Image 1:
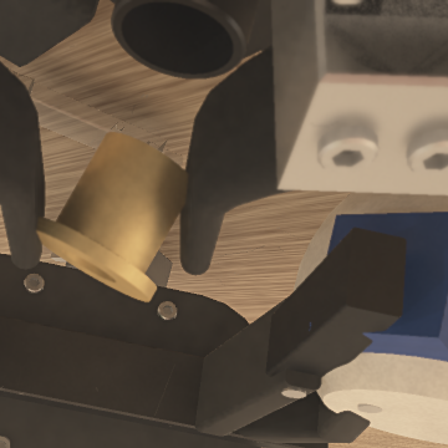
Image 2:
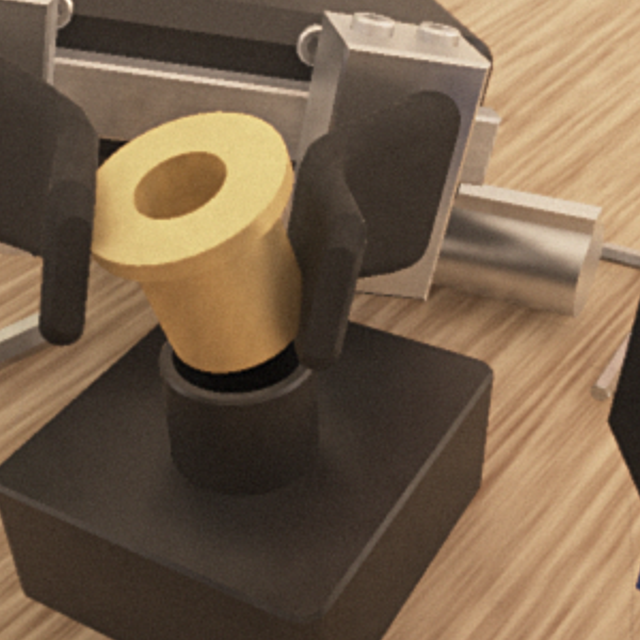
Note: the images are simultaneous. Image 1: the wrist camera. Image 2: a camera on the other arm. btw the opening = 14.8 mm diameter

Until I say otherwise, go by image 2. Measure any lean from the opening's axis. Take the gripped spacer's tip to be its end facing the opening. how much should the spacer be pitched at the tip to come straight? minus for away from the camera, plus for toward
+9.5°
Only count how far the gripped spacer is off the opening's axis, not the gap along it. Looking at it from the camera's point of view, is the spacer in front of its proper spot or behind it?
front
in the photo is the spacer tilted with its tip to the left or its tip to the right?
right
